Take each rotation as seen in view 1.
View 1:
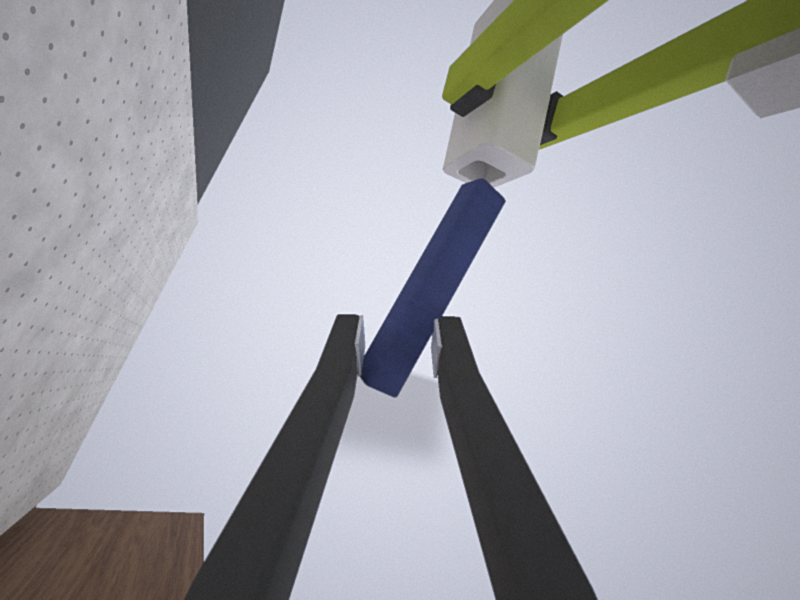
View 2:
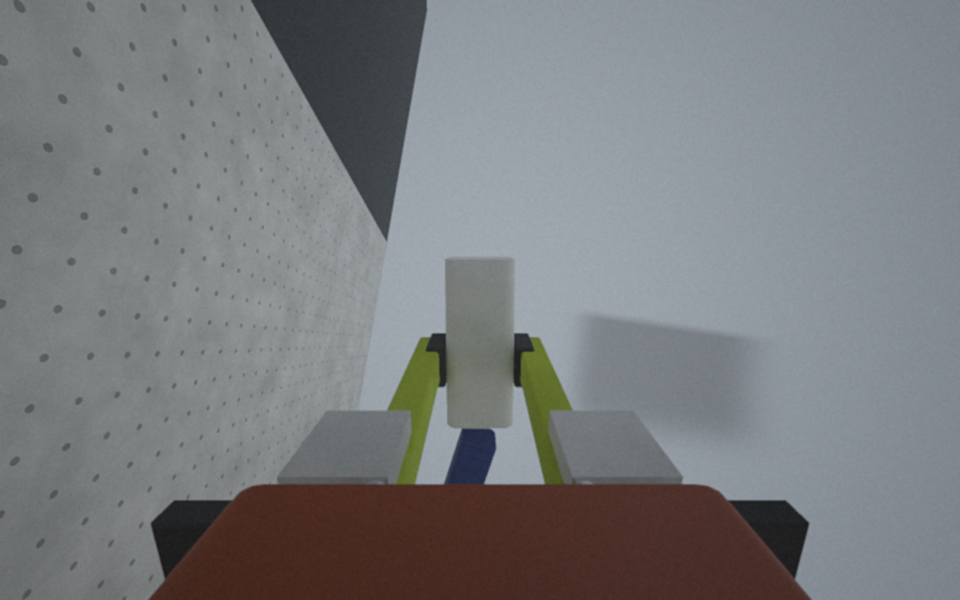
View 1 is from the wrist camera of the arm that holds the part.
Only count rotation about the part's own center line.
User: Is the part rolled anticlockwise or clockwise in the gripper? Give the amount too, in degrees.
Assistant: 27° clockwise
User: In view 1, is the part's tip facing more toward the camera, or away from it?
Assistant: away
